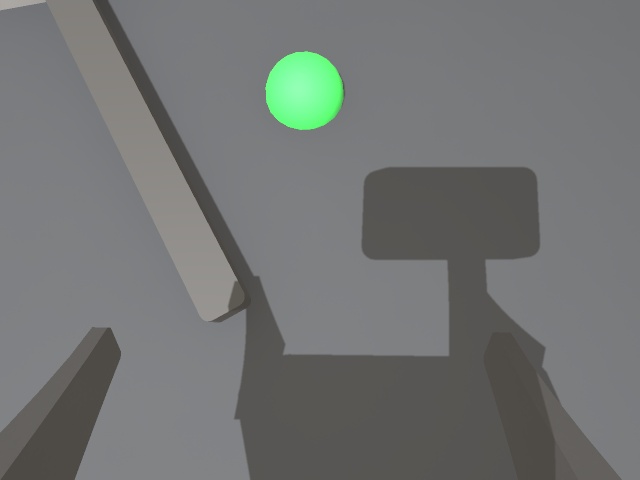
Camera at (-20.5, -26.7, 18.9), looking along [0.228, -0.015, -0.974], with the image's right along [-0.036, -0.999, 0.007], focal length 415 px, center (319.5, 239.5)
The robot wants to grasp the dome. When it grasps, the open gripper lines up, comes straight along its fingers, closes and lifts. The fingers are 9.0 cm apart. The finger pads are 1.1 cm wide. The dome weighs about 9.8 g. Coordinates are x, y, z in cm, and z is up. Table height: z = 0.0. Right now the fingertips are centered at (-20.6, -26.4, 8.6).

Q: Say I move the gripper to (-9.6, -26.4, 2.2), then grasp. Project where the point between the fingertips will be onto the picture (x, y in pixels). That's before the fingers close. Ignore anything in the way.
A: (300, 91)

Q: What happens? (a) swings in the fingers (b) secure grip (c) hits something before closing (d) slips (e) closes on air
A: e

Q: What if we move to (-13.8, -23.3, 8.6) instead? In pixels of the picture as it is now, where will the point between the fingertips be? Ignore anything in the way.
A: (183, 94)

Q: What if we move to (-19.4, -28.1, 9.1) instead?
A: (370, 287)
